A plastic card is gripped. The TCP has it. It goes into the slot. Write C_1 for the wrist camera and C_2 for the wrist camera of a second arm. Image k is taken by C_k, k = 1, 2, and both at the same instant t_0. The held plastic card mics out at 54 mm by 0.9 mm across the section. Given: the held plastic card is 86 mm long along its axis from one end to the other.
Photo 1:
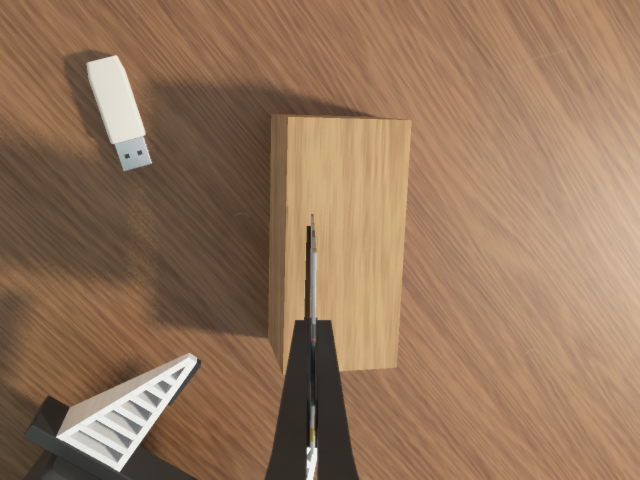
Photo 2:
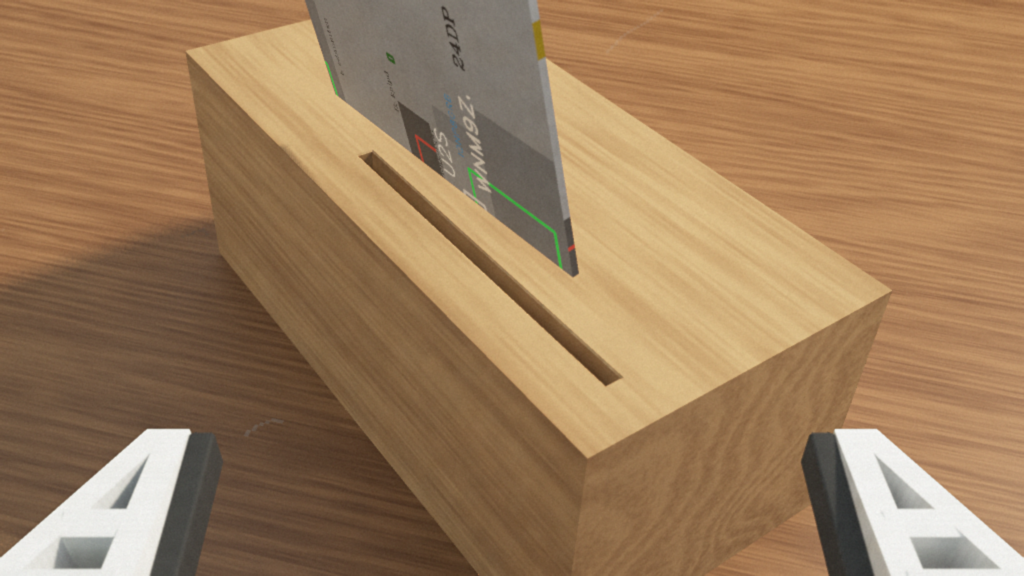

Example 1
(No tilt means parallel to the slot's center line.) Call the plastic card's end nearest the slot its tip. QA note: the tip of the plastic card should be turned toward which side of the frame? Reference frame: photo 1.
Left

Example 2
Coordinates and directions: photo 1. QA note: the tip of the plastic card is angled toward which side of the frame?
Right

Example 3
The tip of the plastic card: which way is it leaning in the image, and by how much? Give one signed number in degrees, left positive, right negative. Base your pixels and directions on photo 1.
-12°

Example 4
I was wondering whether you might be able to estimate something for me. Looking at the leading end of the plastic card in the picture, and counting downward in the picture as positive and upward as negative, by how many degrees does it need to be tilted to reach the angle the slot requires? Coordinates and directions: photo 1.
-4°

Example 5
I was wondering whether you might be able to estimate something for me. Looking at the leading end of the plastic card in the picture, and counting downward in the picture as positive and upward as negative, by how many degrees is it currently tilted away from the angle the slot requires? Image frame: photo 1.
+4°

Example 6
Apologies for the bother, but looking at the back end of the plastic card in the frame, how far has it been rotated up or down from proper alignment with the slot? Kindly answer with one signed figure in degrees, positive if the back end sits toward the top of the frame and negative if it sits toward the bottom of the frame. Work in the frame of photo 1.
+4°

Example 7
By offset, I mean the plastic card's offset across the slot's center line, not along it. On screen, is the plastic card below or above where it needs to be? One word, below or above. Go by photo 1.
above

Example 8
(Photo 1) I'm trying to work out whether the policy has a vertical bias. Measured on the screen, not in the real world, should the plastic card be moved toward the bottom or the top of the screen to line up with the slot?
Bottom

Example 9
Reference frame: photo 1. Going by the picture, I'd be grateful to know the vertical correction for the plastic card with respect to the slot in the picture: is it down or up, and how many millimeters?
Down, 7 mm
